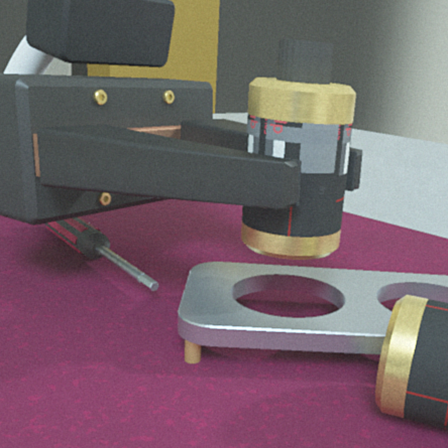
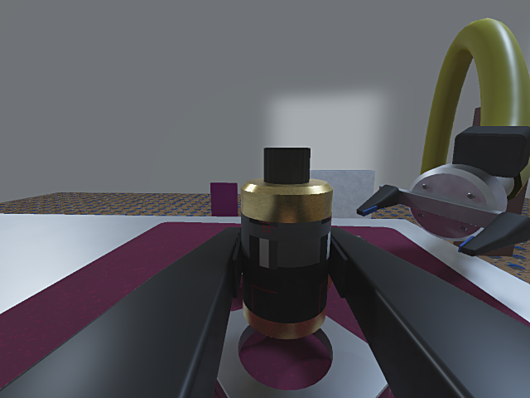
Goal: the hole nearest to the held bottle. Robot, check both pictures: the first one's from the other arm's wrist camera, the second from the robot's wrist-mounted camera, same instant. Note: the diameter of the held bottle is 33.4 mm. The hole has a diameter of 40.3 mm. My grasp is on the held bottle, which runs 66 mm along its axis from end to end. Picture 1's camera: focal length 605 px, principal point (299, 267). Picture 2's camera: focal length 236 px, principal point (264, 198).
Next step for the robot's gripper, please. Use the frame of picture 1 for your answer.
It's lined up and straight, so push it straight in.
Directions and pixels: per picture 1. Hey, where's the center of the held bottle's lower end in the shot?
(289, 245)
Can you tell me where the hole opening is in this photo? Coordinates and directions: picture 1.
(288, 294)
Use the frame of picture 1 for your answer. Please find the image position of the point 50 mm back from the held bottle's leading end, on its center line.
(302, 94)
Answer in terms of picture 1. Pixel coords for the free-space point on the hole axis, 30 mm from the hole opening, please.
(295, 210)
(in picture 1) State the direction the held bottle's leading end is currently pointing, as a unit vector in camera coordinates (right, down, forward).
[-0.09, 0.94, 0.33]
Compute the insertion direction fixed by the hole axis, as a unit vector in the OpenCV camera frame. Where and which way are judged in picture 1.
[-0.09, 0.94, 0.33]
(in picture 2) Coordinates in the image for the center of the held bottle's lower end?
(283, 311)
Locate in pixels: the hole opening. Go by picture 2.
(284, 344)
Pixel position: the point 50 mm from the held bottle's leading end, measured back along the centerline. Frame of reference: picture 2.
(286, 191)
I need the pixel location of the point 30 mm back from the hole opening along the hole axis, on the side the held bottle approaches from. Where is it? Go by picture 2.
(285, 280)
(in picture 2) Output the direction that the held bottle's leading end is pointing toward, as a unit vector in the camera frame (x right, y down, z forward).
[0.00, 0.98, 0.19]
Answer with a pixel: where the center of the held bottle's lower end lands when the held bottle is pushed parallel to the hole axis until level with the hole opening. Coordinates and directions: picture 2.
(283, 347)
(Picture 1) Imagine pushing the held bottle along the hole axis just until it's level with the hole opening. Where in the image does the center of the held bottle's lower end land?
(285, 292)
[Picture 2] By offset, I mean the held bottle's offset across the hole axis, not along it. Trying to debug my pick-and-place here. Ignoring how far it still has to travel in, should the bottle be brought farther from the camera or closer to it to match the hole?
Farther
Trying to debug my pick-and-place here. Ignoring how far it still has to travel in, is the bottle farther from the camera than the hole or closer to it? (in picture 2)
Closer
